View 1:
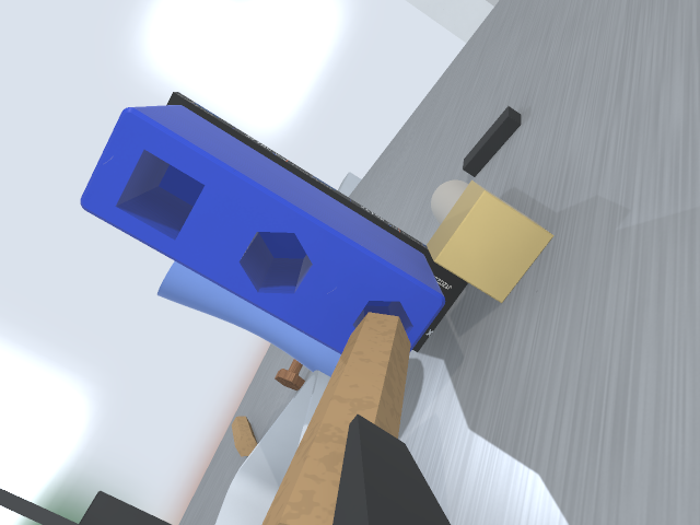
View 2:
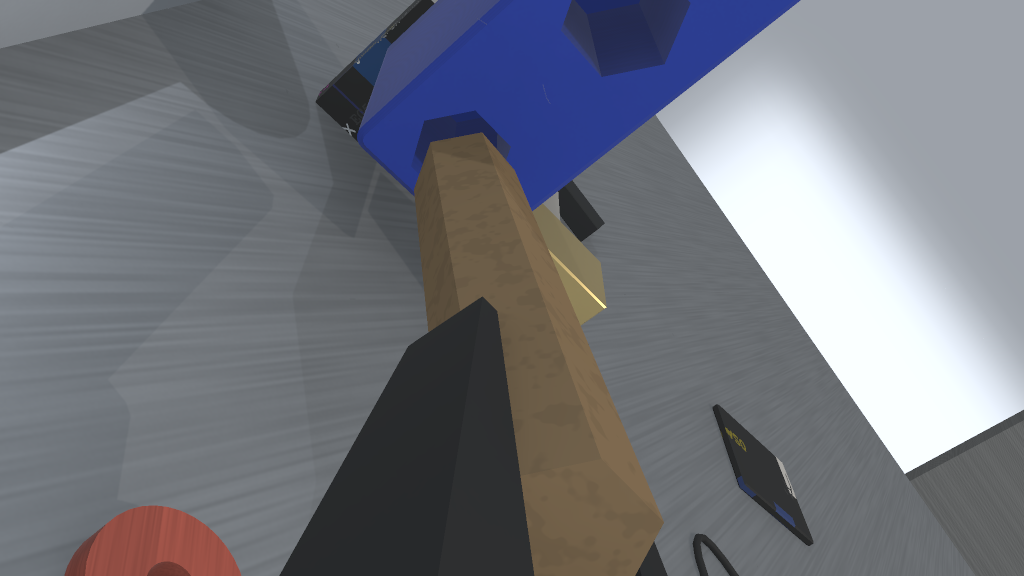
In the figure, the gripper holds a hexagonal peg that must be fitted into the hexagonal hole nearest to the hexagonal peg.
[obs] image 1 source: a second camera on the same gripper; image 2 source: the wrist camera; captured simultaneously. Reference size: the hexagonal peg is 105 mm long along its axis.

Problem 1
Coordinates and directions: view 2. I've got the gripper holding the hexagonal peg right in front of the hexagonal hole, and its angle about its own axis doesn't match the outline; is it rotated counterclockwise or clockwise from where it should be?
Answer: It's rotated 4° clockwise from where it should be.

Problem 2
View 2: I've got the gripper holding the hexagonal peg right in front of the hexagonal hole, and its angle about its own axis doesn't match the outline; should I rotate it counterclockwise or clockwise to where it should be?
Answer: Rotate it 4° counterclockwise.

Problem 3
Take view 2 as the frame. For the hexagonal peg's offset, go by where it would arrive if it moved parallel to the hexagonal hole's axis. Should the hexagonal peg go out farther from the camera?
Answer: Yes

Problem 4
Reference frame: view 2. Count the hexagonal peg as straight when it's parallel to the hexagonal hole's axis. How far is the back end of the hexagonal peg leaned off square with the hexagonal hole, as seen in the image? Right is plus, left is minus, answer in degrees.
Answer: 7°

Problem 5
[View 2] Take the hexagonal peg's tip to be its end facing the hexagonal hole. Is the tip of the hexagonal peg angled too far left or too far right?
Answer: Too far left

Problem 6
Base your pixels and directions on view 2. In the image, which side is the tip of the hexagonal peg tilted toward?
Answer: Left

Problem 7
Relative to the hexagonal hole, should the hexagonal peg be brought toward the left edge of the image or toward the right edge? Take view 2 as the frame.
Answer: It should be brought toward the left edge.

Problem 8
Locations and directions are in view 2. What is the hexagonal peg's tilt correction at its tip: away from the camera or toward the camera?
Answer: The tip needs 8° toward the camera.

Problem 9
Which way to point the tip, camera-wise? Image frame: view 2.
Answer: Toward the camera.
